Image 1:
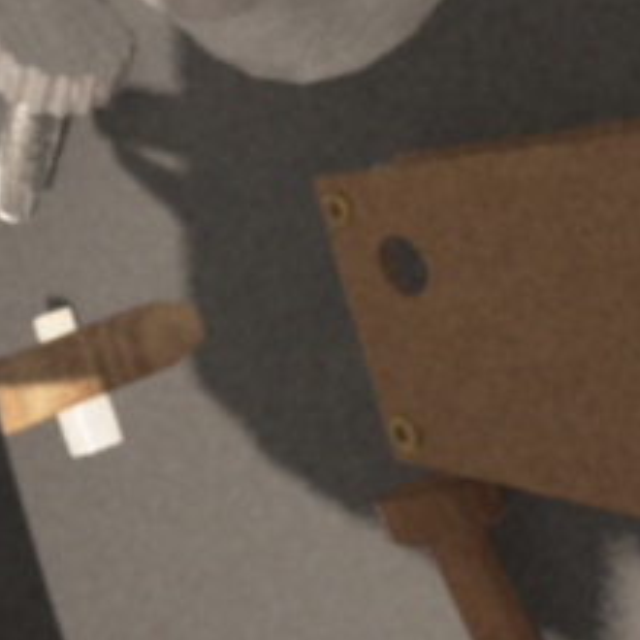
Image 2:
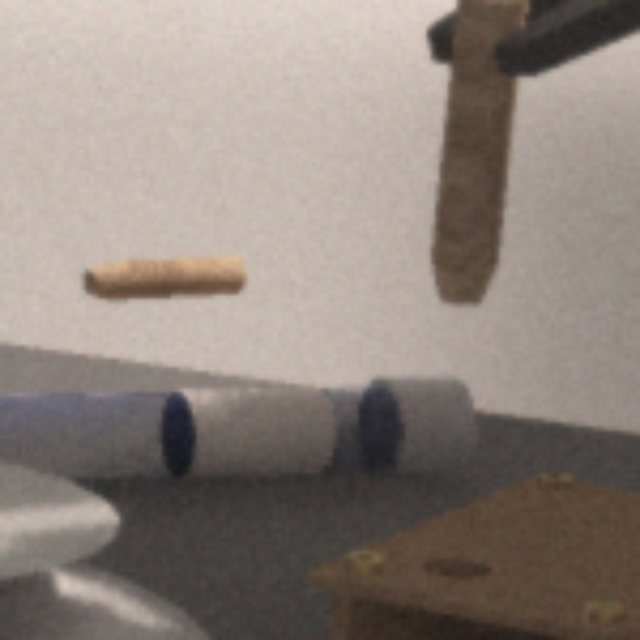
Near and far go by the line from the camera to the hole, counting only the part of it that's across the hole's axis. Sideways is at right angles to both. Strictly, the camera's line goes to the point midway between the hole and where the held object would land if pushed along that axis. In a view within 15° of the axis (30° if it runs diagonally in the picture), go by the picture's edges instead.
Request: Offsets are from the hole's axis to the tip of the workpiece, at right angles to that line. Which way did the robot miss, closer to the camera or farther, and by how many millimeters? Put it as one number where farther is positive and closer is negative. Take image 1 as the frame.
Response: +2.6 mm
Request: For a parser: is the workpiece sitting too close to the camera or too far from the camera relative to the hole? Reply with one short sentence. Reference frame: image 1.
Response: It is too far from the camera.
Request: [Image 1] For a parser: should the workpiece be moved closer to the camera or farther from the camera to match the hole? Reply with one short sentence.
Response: It should be moved closer to the camera.
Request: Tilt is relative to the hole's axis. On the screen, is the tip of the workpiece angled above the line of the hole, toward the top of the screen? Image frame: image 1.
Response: Yes
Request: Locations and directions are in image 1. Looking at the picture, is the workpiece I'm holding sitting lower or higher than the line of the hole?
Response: higher
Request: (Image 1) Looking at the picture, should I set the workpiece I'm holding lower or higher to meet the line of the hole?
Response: lower
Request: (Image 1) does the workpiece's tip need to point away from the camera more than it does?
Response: yes
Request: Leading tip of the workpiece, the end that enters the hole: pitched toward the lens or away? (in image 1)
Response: Toward the lens
